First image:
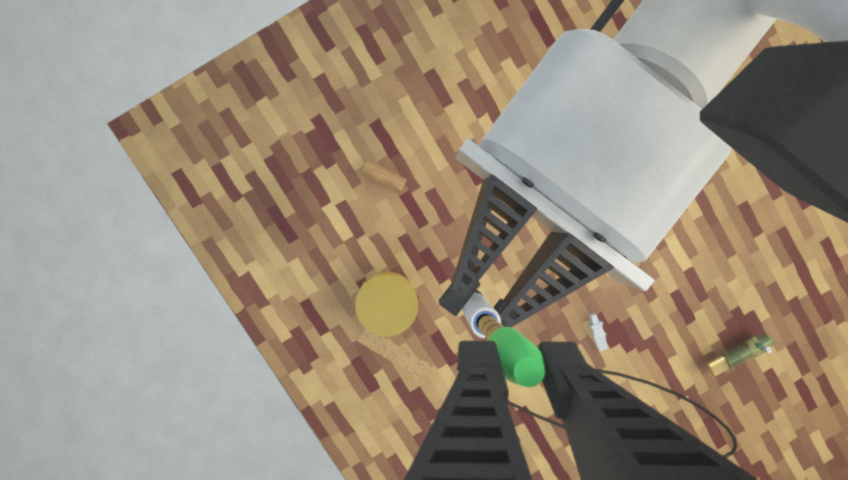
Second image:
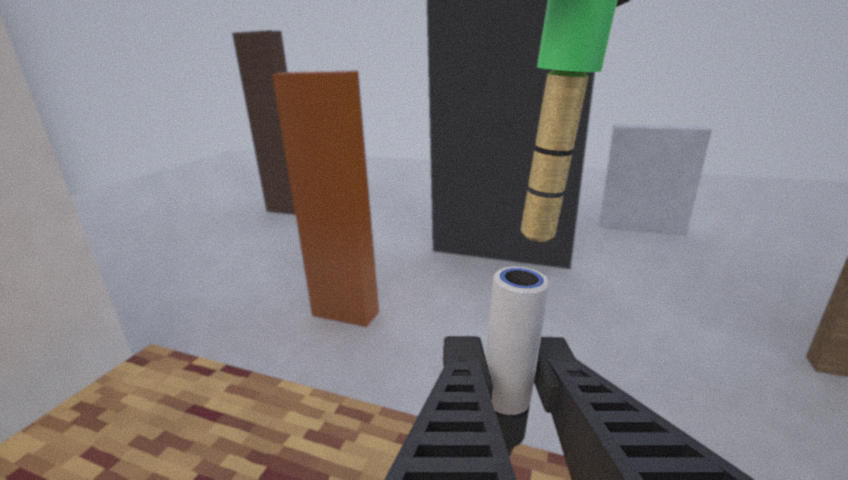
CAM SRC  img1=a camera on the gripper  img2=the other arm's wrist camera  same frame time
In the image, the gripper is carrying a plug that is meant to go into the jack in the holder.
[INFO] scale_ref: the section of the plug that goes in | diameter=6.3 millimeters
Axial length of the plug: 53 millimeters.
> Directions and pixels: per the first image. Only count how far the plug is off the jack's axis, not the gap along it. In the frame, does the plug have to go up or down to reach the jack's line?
It has to go down in the frame.
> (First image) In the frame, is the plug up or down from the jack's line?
It's up from the line in the frame.
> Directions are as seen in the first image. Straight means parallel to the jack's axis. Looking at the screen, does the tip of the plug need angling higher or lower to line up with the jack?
Higher
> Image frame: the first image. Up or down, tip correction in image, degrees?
Up 3°
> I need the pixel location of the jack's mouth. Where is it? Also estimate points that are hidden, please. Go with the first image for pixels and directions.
(485, 322)
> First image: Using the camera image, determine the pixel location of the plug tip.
(487, 324)
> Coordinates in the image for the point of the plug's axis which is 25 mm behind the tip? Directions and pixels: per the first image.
(502, 341)
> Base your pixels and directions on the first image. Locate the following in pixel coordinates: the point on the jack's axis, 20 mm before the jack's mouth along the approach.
(495, 338)
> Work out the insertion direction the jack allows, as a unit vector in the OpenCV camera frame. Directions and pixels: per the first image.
[0.00, -0.06, 1.00]
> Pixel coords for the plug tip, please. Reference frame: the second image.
(536, 236)
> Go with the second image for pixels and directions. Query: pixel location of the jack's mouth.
(521, 277)
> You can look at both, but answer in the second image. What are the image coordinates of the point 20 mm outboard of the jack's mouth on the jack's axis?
(533, 181)
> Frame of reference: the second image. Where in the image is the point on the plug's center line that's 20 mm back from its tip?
(556, 131)
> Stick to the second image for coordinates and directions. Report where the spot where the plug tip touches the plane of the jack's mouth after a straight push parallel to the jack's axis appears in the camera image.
(530, 280)
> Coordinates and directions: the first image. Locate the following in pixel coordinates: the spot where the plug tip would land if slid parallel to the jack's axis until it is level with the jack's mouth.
(483, 318)
